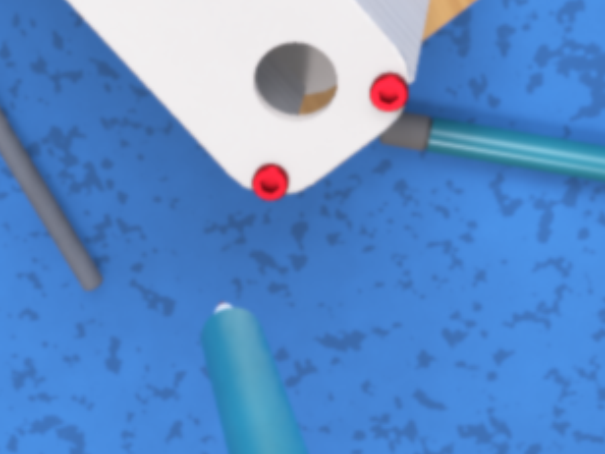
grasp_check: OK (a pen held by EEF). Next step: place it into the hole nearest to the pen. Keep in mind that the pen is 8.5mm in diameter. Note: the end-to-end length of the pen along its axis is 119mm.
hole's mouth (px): (295, 82)
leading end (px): (222, 304)
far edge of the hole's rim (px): (283, 119)
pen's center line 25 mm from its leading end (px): (236, 352)
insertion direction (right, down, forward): [0.24, -0.60, 0.76]
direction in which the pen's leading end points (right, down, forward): [0.02, -0.37, 0.93]
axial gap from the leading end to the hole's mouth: 78.8 mm
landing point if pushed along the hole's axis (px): (292, 78)
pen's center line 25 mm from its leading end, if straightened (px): (192, 399)
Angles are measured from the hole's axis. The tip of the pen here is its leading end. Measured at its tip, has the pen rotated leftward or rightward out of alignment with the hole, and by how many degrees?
Leftward, 9°
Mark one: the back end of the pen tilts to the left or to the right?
right
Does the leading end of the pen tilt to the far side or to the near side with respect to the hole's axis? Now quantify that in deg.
19° to the far side
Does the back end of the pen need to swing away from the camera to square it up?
Yes
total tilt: 21°
